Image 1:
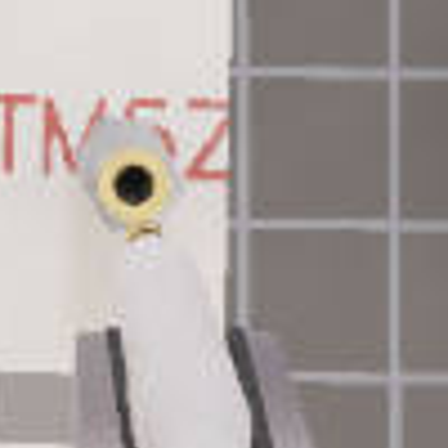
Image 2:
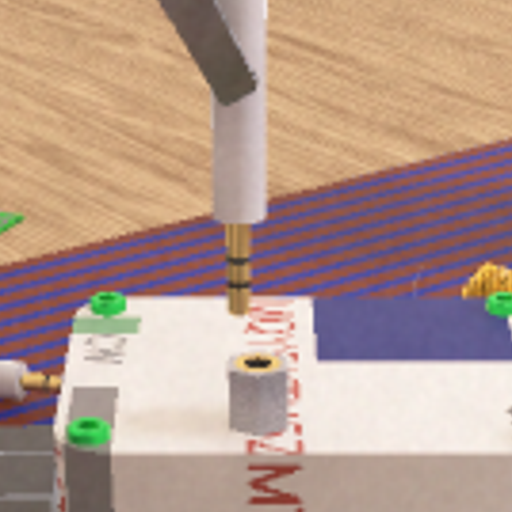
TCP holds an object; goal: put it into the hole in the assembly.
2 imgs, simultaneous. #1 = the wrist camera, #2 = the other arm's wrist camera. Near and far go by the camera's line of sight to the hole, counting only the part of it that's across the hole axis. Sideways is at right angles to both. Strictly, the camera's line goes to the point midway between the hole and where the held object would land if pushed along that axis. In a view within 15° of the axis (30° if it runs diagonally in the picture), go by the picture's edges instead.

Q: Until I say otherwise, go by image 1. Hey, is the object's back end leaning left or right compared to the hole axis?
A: left
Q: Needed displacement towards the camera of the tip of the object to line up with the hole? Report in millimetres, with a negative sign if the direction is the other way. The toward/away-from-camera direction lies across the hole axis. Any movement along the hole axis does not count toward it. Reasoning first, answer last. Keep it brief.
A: Image 1: tip at (144, 236), hole at (134, 184)
Image 2: tip at (238, 313), hole at (257, 363)
Let g be the gap along the axis, d the offset away from image 1's camera, and s the offset to the right in image 1
s ≈ -1.2 mm
In image 1 it looks 4.5 mm out along the axis: 0.27 g + 0.96 d + 0.01 s = 4.5
In image 2 it looks 7.0 mm out along the axis: 0.92 g - 0.17 d - 0.34 s = 7.0
Solving: g = 7.6 mm, d = 2.6 mm
=> +2.6
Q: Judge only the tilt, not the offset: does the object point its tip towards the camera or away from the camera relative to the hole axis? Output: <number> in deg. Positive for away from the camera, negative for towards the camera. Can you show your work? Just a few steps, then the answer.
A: If it were straight, the object would be seen about 17° from end-on
It's seen about 15° from end-on
Its back end leans 17 - 15 = 2° towards the camera, so its tip points away from the camera
=> +2
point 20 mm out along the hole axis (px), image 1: (162, 244)
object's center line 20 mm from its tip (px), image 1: (161, 304)
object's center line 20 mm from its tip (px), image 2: (238, 173)
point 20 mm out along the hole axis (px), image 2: (257, 230)
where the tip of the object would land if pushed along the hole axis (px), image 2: (239, 363)
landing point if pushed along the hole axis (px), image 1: (134, 213)
